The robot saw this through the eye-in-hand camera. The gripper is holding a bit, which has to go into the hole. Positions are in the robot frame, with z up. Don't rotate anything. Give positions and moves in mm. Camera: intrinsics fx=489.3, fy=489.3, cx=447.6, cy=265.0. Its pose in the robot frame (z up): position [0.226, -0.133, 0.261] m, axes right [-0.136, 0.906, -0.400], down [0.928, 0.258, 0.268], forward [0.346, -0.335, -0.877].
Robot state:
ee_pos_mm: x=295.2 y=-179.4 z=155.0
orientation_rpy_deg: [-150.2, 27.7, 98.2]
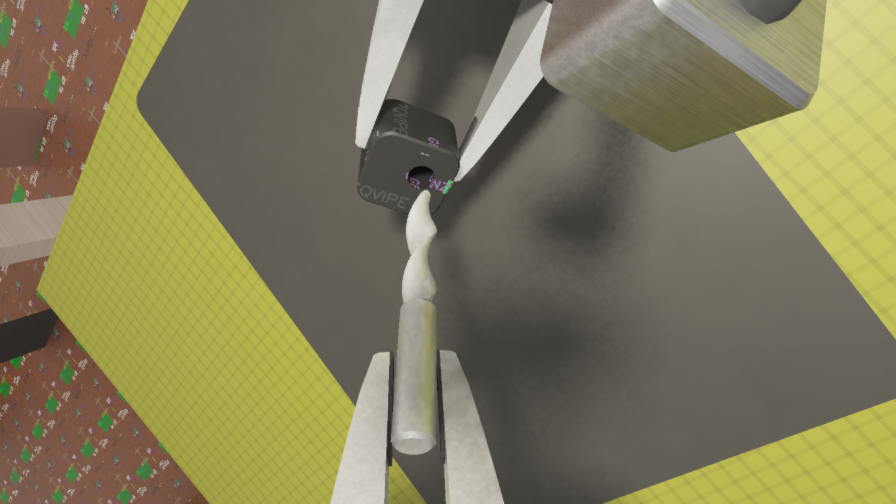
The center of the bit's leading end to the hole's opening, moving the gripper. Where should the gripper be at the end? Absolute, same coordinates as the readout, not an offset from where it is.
x=291.8 y=-192.7 z=130.6
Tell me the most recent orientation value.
[-150.2, 27.7, 98.2]
